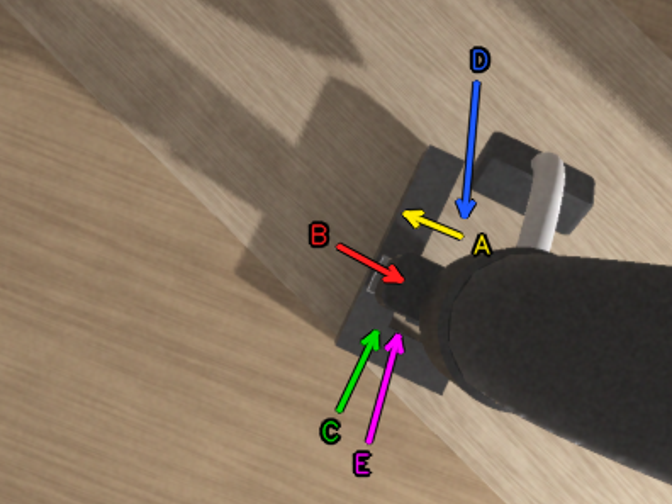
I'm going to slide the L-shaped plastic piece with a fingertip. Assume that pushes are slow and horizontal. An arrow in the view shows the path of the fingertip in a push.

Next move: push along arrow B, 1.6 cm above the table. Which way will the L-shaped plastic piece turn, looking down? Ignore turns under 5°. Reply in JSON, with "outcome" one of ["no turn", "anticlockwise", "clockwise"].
{"outcome": "no turn"}
